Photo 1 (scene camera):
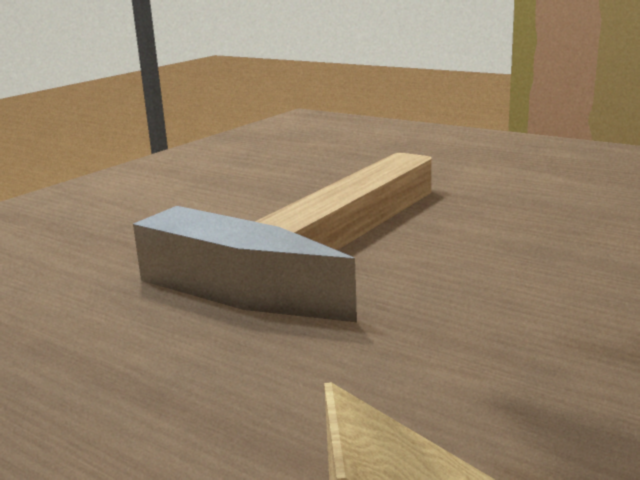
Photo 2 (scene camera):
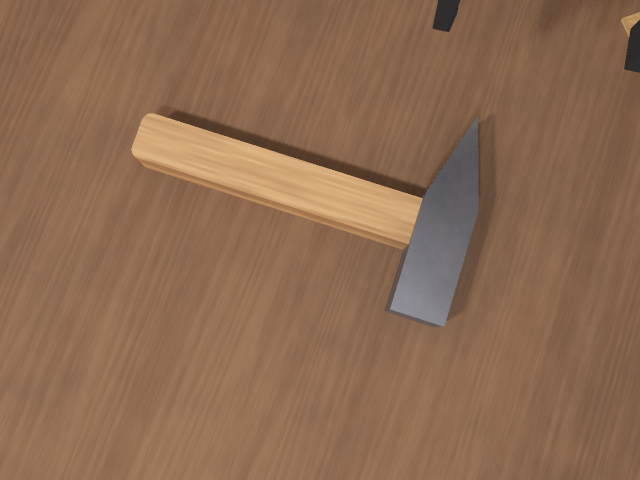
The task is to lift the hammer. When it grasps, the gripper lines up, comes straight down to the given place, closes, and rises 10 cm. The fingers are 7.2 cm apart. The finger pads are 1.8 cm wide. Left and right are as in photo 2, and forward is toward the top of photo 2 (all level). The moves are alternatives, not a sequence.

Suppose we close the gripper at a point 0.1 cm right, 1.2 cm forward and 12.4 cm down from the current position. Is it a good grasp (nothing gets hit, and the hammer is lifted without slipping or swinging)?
No.

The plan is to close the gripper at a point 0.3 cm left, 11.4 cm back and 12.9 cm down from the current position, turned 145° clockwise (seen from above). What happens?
It slips out as the fingers close.

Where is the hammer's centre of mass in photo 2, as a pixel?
(423, 233)

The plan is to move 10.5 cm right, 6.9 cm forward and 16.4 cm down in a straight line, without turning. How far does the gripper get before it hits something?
About 14.5 cm
